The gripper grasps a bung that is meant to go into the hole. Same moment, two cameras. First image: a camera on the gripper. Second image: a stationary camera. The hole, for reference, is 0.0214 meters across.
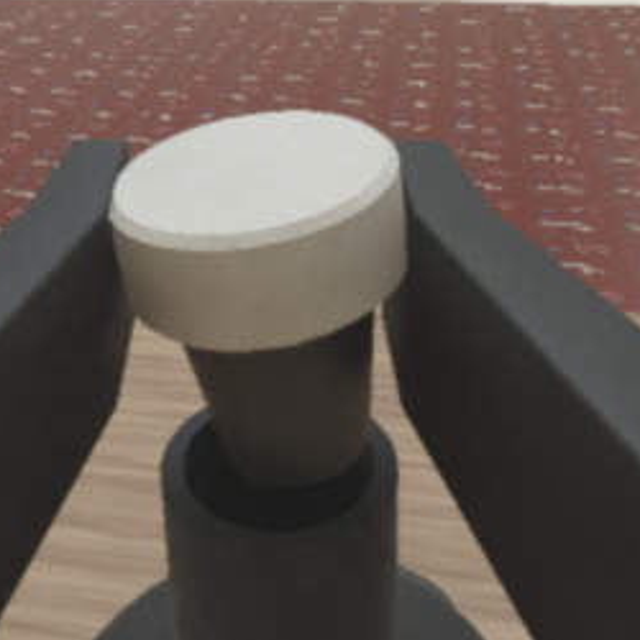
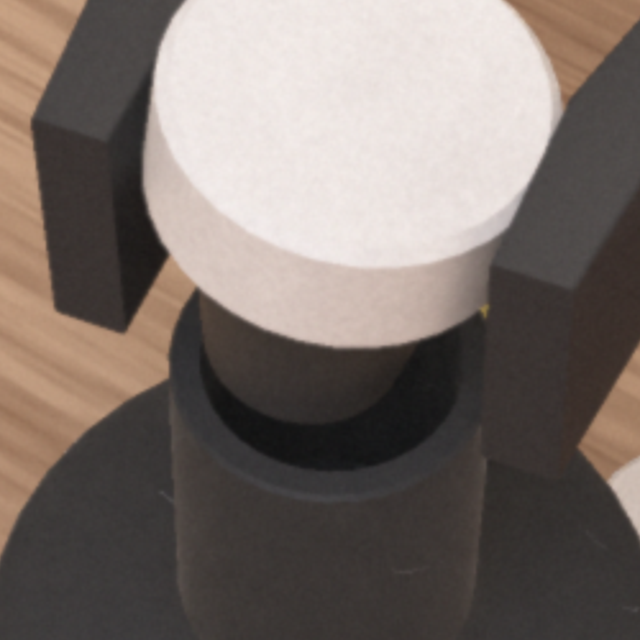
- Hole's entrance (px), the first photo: (278, 458)
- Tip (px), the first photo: (297, 433)
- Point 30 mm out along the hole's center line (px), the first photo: (270, 216)
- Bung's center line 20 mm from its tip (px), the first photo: (269, 277)
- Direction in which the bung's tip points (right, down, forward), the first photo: [0.16, 0.93, 0.33]
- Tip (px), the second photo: (304, 335)
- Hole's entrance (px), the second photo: (332, 357)
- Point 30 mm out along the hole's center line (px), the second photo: (338, 123)
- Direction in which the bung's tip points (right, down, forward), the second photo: [-0.13, 0.64, 0.76]
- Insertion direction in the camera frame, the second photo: [-0.01, 0.67, 0.74]
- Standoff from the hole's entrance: 3 mm
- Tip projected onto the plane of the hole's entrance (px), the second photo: (304, 355)
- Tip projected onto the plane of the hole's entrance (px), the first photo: (297, 453)
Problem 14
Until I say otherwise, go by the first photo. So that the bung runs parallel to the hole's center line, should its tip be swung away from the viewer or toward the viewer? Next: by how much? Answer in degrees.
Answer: Toward, 1 deg
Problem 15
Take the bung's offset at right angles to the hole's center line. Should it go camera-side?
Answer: Yes.
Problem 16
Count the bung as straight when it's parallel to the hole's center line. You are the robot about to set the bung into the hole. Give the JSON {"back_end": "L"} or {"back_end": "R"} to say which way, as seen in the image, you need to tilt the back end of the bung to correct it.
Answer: {"back_end": "R"}
